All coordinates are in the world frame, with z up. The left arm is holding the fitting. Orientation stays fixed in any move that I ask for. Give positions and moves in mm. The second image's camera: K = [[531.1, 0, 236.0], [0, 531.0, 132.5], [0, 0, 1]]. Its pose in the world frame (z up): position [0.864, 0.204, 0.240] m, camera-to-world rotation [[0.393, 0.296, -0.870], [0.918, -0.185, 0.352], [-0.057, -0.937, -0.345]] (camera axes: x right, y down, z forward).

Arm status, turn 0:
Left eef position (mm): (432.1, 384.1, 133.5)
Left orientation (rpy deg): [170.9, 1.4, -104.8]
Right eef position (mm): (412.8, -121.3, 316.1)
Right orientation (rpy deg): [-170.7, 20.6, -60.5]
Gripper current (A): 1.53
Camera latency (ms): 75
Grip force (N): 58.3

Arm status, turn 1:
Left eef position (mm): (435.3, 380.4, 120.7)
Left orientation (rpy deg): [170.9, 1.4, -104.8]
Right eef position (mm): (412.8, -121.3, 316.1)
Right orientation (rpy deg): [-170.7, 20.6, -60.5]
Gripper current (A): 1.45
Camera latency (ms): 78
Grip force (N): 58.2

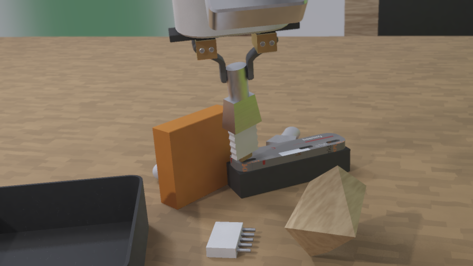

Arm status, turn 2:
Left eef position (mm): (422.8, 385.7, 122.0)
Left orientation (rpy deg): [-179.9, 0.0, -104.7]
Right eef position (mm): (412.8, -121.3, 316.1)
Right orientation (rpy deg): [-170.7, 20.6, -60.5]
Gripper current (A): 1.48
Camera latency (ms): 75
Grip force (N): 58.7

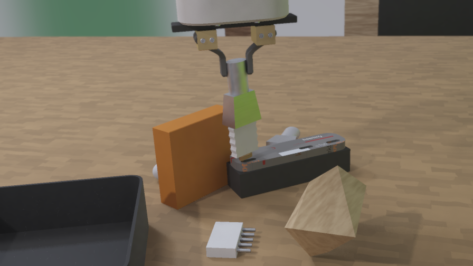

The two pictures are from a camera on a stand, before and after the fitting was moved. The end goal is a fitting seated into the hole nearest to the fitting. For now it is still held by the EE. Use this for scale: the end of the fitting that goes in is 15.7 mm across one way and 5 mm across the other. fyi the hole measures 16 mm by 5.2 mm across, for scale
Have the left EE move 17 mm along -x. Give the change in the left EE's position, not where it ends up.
(-17.0, 0.0, 0.0)
